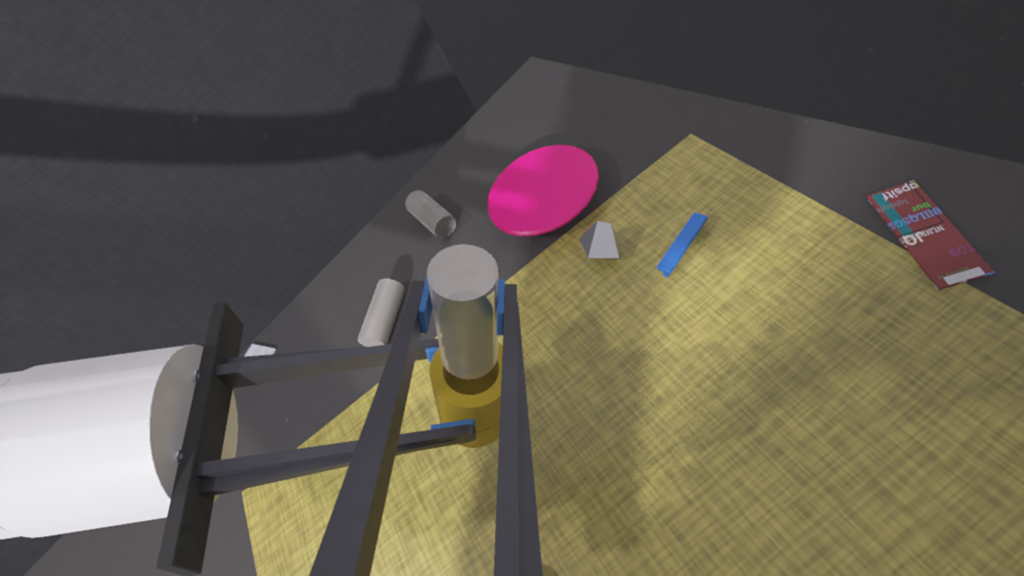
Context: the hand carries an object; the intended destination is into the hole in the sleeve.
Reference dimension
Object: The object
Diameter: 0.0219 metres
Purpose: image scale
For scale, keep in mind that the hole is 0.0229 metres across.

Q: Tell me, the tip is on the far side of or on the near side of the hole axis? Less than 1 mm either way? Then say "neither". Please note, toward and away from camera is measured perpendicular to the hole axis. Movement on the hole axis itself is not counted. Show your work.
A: Tip at [469, 354], hole at [470, 368]
Gap along the axis ≈ 11.8 mm
Pushed straight in, it lands at [470, 368]
Its miss has a component of 0.0 px to the near side
Scale that way ≈ 2.21 px/mm
Offset = 0.0 / 2.21 = 0.0 mm
=> neither

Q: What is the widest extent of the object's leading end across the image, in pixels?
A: 51

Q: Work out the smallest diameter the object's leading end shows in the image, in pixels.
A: 44

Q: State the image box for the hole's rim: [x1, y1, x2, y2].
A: [442, 344, 499, 395]

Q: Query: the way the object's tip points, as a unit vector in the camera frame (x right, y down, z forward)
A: [-0.02, 0.59, 0.81]

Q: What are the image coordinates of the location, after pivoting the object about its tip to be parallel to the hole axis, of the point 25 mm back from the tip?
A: [466, 320]
